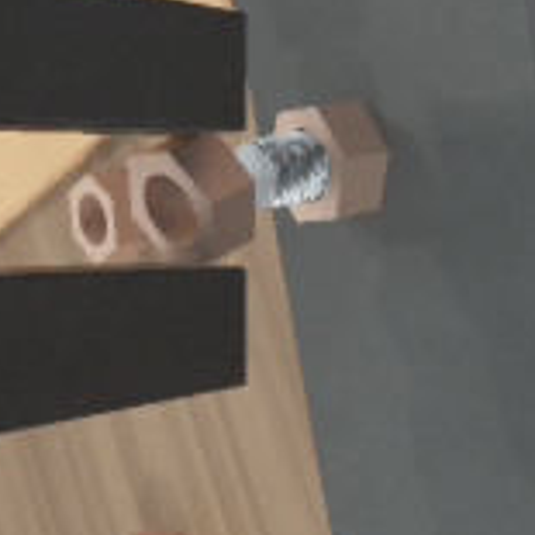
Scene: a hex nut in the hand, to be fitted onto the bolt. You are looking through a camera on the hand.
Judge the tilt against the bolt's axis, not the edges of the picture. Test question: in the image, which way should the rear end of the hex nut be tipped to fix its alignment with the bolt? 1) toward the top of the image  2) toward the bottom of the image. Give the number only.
1

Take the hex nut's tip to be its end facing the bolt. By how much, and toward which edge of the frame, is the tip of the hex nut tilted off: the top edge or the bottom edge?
14° toward the top edge

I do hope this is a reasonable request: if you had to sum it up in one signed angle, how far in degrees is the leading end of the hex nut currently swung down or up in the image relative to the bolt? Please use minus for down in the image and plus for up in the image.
+14°

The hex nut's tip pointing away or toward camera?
away

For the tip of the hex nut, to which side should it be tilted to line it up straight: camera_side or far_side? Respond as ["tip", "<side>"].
["tip", "camera_side"]
